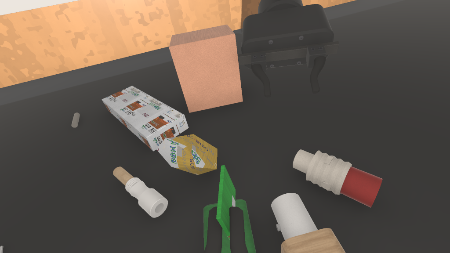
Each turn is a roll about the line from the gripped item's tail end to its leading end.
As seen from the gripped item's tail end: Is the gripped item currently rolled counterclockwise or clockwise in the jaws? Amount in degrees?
Counterclockwise, 17°
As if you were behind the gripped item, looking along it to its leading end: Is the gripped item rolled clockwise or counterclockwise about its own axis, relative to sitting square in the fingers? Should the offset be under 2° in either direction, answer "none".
Counterclockwise
